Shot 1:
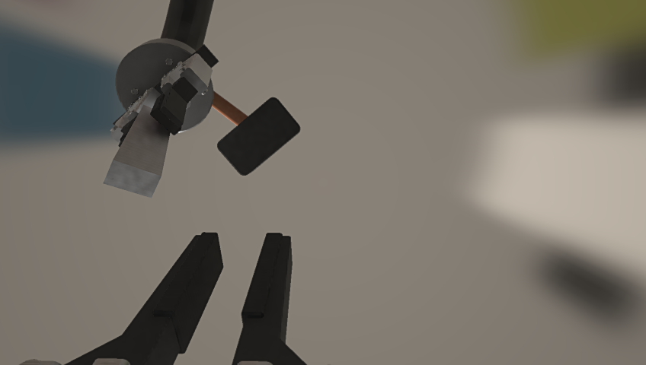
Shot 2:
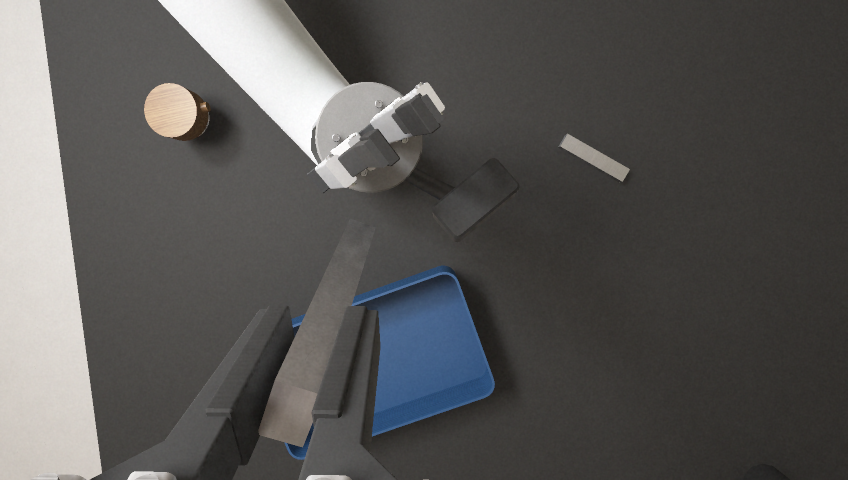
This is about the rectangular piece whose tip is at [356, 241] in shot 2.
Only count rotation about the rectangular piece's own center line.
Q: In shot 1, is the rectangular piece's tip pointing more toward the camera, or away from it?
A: Toward
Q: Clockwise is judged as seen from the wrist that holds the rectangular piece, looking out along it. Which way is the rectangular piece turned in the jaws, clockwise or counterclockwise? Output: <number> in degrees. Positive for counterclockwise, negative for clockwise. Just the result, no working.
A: -22
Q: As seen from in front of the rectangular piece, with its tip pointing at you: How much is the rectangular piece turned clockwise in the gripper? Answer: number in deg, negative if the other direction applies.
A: -22
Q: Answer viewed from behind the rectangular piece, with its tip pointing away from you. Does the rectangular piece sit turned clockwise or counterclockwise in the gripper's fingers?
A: Clockwise
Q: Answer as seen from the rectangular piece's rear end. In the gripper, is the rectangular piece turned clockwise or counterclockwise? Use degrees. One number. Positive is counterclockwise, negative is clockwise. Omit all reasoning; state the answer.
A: -22
